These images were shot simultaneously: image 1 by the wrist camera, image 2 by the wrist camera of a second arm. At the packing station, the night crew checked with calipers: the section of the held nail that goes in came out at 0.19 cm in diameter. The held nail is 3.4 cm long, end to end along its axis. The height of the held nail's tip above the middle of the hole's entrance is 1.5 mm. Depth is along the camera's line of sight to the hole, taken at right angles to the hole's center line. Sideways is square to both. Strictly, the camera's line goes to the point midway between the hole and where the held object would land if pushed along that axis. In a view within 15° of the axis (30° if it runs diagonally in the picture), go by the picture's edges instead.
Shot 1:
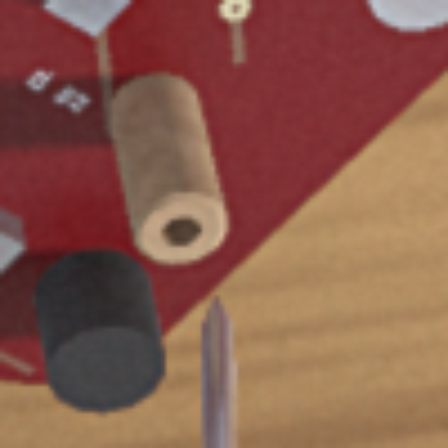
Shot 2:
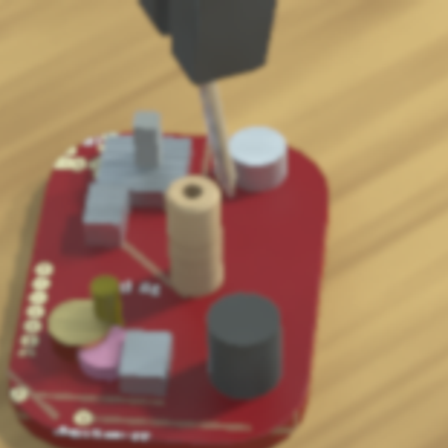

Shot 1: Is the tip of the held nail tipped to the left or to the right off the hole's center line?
right
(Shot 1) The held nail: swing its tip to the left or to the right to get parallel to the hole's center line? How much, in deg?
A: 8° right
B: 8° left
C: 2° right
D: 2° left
B
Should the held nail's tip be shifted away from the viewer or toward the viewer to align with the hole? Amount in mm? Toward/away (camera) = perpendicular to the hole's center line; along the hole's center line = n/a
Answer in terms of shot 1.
4.6 mm toward
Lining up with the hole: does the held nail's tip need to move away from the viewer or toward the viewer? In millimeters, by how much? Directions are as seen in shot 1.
4.6 mm toward
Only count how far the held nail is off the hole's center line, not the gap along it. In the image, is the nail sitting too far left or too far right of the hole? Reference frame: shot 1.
Right
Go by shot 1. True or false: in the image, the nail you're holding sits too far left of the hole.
False
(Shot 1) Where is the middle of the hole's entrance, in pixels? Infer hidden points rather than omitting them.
(181, 232)
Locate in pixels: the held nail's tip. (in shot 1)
(216, 297)
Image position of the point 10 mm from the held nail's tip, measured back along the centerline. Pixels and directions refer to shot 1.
(218, 405)
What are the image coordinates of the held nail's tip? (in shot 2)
(230, 195)
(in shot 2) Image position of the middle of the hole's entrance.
(192, 191)
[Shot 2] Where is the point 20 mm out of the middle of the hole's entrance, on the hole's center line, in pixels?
(184, 37)
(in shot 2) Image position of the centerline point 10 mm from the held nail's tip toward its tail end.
(215, 125)
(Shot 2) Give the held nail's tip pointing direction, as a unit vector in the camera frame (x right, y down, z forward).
[0.13, 0.52, 0.84]
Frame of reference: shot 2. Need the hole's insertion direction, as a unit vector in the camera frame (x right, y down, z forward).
[0.00, 0.58, 0.82]
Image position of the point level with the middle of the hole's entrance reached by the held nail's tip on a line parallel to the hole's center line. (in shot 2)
(230, 206)
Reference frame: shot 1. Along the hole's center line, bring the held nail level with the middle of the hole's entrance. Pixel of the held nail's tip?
(212, 281)
